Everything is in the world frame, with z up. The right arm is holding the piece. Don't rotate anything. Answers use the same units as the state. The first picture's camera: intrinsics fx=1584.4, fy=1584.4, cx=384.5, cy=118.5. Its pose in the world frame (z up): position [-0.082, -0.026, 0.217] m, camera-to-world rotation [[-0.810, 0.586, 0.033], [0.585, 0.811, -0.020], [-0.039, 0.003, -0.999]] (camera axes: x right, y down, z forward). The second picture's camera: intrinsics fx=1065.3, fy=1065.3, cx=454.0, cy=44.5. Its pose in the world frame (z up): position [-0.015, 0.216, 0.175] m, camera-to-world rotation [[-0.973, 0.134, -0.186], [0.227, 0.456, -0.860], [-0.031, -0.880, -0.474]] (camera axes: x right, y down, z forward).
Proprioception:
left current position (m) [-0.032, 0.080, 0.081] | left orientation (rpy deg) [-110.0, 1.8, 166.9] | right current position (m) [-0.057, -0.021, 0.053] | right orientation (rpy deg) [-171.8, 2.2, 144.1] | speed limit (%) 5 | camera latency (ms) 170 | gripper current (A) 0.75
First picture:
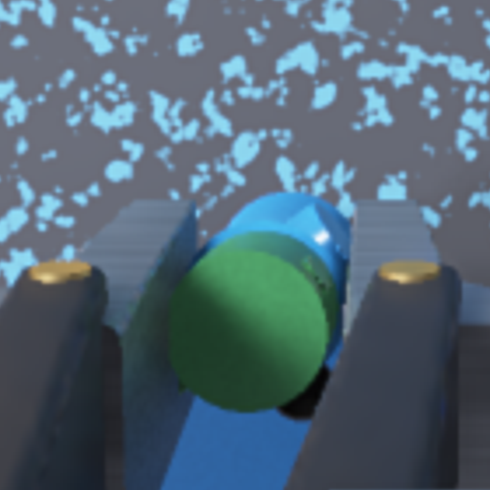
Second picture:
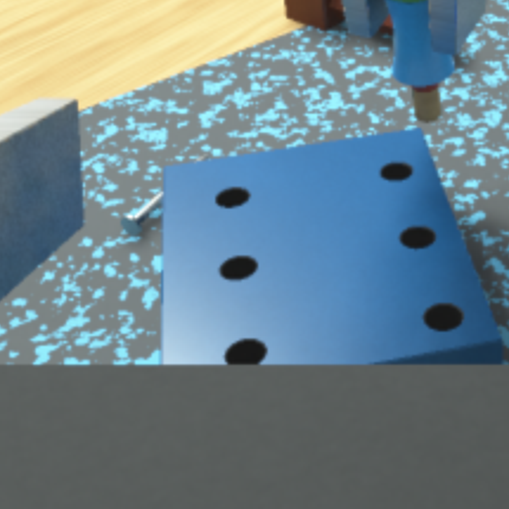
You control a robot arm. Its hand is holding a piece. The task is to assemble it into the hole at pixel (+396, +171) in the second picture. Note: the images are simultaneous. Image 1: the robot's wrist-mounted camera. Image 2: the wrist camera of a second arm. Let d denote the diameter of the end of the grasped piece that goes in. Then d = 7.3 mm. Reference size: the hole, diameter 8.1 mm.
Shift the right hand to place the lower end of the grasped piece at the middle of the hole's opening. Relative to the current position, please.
[0.012, 0.014, -0.006]
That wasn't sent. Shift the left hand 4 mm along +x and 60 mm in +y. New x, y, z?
[-0.028, 0.140, 0.081]
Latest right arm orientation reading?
[-171.8, 2.2, 144.1]
